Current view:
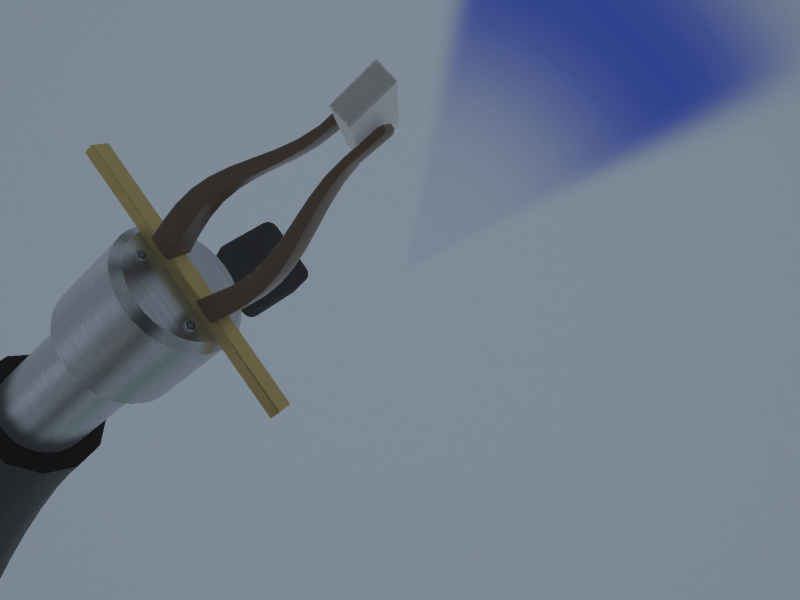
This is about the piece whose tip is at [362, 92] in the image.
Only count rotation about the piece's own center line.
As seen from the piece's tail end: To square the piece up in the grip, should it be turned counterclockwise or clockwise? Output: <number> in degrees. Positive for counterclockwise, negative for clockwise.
+9
